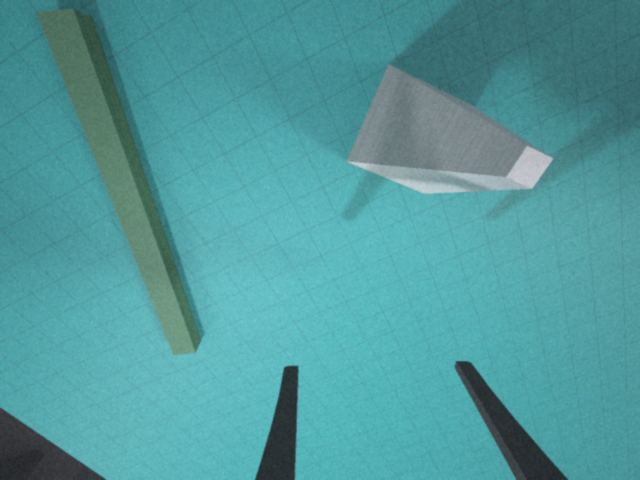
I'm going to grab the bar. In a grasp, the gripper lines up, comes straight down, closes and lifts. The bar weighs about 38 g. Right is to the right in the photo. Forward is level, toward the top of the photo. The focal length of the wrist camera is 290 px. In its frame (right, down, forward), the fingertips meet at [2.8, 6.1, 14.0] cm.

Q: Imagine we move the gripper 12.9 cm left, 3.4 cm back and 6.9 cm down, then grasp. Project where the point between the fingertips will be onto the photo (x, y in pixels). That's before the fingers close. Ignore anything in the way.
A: [177, 328]

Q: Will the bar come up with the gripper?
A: Yes.

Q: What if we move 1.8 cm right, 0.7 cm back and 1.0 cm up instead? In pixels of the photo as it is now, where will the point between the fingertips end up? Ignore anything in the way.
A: [418, 392]

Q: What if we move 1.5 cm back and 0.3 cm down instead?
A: [374, 383]

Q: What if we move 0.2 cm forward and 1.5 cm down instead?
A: [371, 340]

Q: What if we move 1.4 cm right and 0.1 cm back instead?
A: [405, 366]

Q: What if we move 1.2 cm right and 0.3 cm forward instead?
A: [402, 360]

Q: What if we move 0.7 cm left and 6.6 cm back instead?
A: [356, 449]

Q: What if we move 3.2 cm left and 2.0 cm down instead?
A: [310, 338]

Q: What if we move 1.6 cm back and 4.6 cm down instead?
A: [360, 326]
